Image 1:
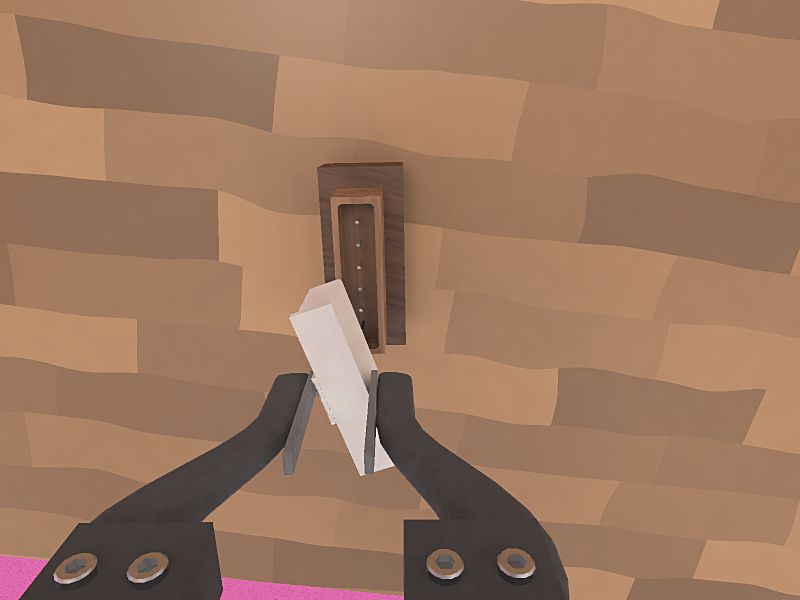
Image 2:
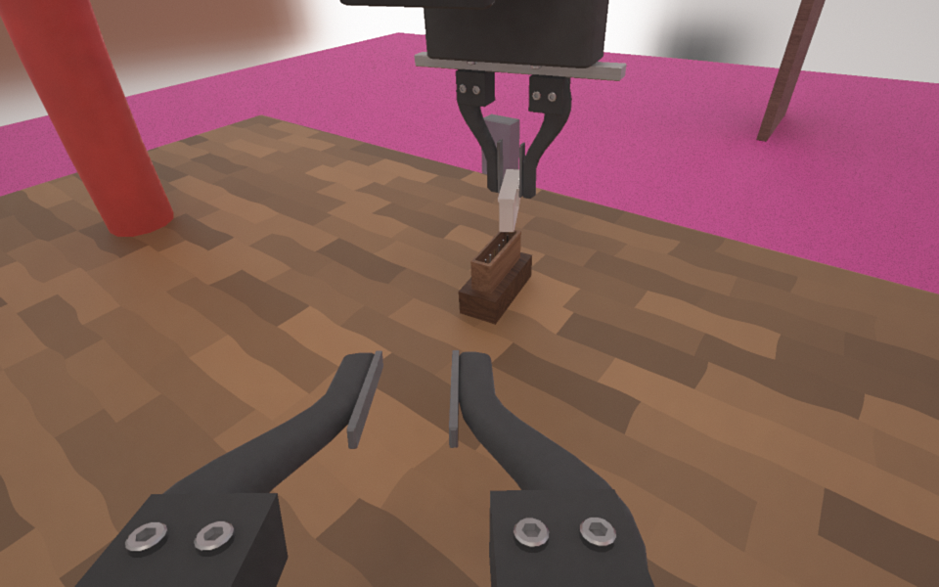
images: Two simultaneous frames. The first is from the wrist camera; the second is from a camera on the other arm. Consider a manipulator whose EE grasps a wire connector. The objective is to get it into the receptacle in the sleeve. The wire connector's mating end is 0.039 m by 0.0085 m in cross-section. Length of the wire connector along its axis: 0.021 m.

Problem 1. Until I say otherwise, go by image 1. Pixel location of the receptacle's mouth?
[359, 280]

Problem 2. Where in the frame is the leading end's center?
[353, 353]

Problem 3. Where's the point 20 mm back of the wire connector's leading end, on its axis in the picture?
[346, 393]

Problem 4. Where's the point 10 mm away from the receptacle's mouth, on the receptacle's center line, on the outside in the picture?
[356, 291]

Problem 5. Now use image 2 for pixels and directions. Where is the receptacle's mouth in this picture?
[497, 245]

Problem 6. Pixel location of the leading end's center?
[510, 216]

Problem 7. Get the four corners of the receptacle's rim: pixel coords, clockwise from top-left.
[504, 228], [517, 231], [489, 263], [474, 260]

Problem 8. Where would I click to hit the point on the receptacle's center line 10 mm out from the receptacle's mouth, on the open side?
[496, 230]

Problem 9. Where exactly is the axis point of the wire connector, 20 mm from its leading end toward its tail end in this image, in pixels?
[510, 185]

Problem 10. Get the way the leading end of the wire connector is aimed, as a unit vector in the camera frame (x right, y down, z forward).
[0.05, 0.80, 0.59]

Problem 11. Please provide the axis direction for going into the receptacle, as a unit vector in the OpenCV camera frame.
[0.04, 0.80, 0.60]

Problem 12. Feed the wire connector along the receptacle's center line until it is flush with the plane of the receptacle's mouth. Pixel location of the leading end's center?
[509, 233]

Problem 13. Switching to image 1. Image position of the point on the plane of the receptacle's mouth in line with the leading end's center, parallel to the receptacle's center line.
[357, 335]

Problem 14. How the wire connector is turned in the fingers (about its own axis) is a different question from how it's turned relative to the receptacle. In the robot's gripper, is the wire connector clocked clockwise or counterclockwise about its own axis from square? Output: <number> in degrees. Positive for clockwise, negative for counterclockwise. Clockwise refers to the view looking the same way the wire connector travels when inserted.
-19

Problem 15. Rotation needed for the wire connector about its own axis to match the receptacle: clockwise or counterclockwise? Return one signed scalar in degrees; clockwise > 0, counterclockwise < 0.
18

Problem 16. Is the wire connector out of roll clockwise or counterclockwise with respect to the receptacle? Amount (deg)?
Counterclockwise, 18 degrees

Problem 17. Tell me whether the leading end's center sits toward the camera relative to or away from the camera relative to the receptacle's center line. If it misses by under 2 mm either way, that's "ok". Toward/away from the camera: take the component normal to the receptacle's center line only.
Away

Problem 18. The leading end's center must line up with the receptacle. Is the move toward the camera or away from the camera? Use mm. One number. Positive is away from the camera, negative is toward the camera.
-15

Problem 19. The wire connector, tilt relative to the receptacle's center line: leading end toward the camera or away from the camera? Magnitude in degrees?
0 degrees

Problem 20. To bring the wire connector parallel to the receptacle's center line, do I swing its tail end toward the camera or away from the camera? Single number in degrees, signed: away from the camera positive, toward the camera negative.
0

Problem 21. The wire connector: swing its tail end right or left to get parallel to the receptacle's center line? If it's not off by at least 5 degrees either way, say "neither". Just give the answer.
neither
